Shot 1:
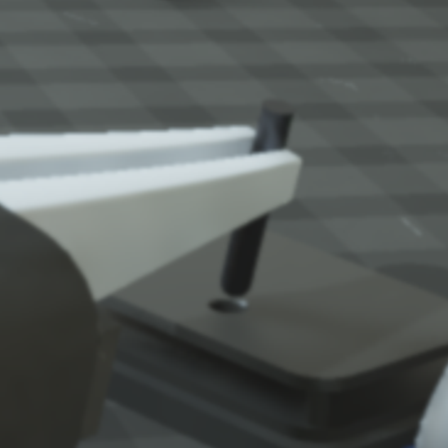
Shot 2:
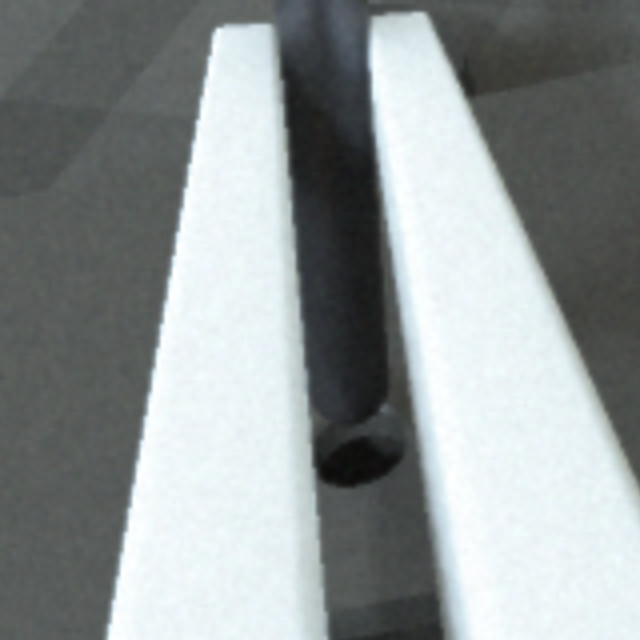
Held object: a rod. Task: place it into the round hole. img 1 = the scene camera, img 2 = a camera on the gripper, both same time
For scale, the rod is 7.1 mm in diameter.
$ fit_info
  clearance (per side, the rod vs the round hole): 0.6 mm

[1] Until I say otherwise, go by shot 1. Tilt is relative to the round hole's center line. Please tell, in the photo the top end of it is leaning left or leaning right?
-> right

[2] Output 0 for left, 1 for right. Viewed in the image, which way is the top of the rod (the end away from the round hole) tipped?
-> 1

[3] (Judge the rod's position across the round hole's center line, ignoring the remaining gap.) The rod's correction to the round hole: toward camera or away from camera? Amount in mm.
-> Toward camera, 1.0 mm.

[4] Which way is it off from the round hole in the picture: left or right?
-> Right

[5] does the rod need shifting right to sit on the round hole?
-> no

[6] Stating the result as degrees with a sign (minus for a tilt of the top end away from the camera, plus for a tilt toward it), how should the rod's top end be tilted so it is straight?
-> -7.5°

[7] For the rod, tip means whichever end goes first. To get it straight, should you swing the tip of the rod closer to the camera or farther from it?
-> closer

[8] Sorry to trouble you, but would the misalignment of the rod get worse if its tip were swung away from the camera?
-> Yes
